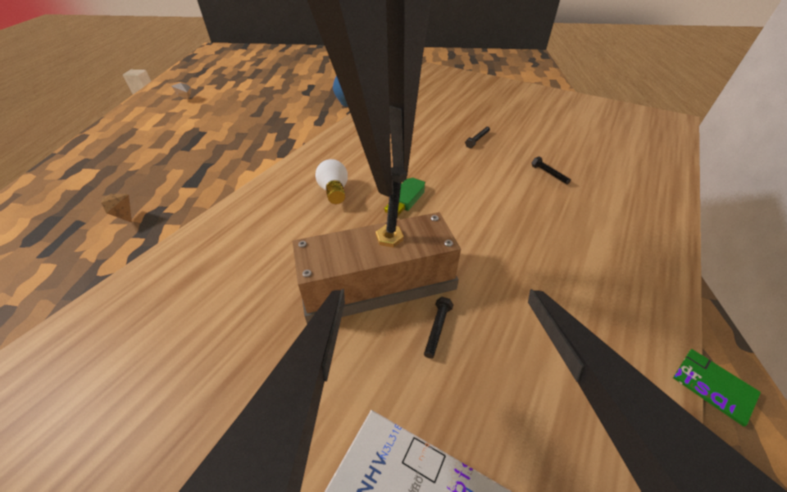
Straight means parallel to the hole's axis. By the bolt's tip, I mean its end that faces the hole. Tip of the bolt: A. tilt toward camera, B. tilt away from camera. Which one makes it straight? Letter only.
B
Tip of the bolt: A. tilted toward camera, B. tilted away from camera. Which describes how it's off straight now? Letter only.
A
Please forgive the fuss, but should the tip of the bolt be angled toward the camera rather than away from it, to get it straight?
No
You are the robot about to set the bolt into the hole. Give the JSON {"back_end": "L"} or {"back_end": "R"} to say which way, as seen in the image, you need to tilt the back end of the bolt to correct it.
{"back_end": "L"}
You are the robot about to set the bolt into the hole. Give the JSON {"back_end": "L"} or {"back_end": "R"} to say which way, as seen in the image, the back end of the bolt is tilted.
{"back_end": "R"}
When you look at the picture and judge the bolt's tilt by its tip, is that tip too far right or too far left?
The tip is too far left.
